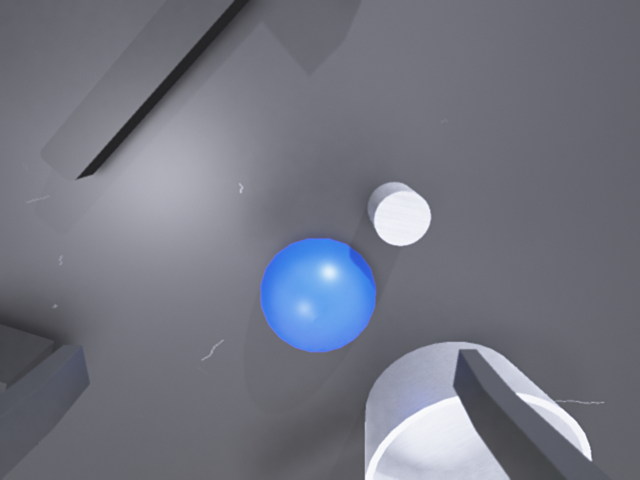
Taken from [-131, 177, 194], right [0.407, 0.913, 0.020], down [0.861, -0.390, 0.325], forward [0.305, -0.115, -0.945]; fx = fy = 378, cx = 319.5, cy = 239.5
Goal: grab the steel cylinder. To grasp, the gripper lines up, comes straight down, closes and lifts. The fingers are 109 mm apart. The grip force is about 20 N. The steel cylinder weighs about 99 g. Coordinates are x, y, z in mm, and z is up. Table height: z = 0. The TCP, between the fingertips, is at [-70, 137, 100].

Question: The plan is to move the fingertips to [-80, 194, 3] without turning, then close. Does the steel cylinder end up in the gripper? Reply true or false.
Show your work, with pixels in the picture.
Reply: Open fingertips: [276, 189] and [487, 194]
Their height above the table: 3 mm
Way in: clear.
The fingers overlap it by 20 mm from their tips.
Width at the pads: 25 mm
Once gripped, the pads press on it about 10° from head-on.
Weight: about 99 g
Center of mass: [397, 212], 8 mm horizontally from the middle of where it's gripped
The pads can hold that.
Answer: true

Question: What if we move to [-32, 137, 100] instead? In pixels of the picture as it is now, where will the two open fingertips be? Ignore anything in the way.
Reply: [157, 456] and [490, 456]

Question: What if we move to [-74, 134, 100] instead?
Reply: [71, 358] and [443, 362]

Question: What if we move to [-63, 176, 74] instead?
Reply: [233, 293] and [538, 297]

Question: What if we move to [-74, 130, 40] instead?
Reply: [145, 277] and [390, 280]
